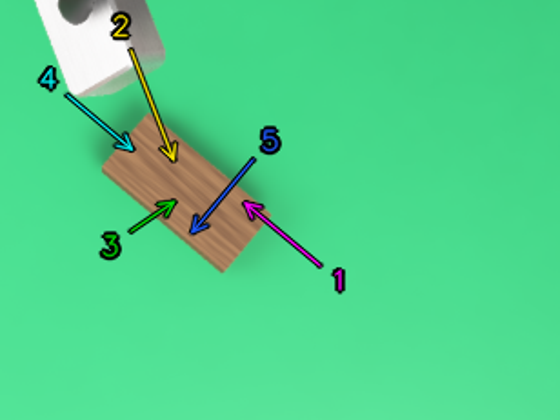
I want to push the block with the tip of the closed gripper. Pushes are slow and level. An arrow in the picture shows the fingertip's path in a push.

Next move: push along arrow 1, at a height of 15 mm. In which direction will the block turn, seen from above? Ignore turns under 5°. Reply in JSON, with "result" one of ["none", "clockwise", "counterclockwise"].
{"result": "counterclockwise"}
